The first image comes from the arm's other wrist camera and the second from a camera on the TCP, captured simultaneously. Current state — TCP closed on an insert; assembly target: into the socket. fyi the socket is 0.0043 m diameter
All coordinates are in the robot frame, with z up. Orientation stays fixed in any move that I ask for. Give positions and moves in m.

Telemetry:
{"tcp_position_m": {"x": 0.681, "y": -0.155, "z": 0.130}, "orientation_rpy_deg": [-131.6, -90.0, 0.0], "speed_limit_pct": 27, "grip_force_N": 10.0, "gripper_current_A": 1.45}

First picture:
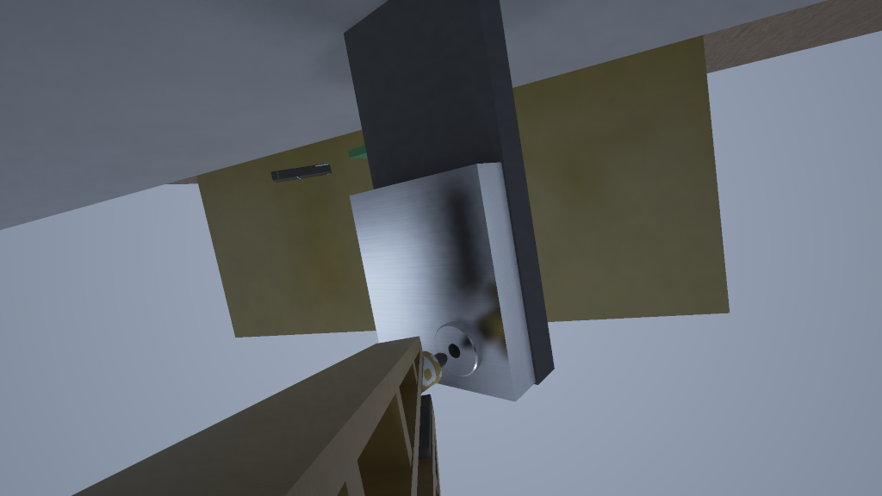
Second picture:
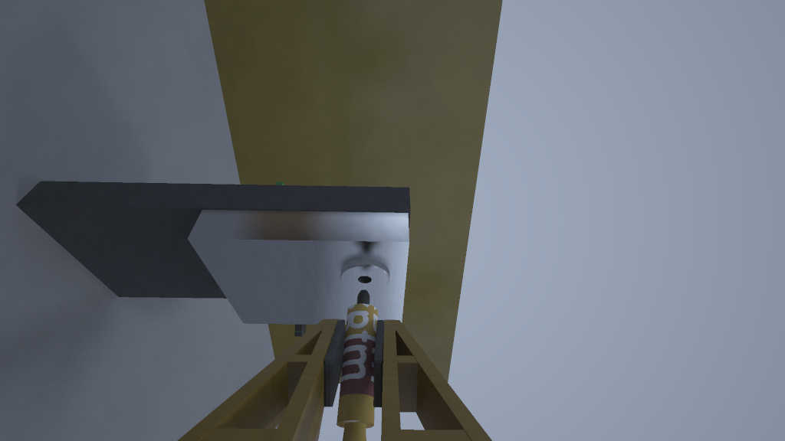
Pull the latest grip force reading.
10.0 N
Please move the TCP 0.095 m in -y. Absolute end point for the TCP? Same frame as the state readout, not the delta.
{"x": 0.681, "y": -0.250, "z": 0.130}
